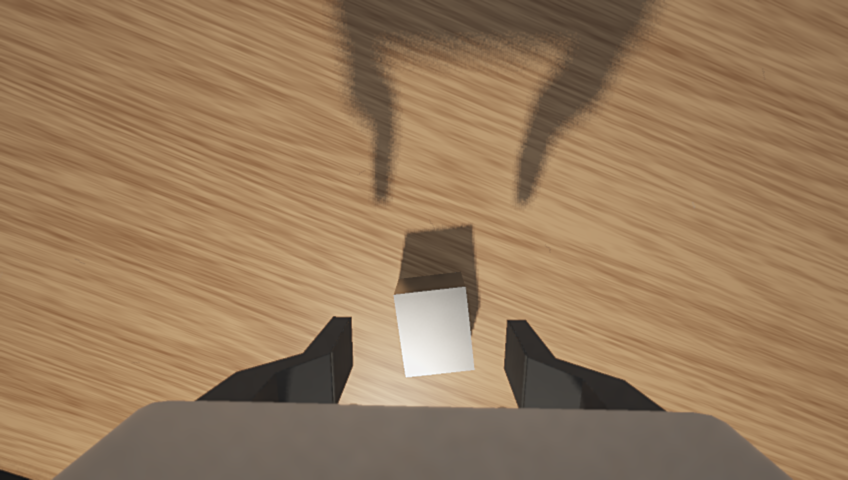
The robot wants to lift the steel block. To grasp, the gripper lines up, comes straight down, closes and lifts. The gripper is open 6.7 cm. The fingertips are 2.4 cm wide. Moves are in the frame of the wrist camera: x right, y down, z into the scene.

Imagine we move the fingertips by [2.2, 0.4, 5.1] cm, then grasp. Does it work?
No.
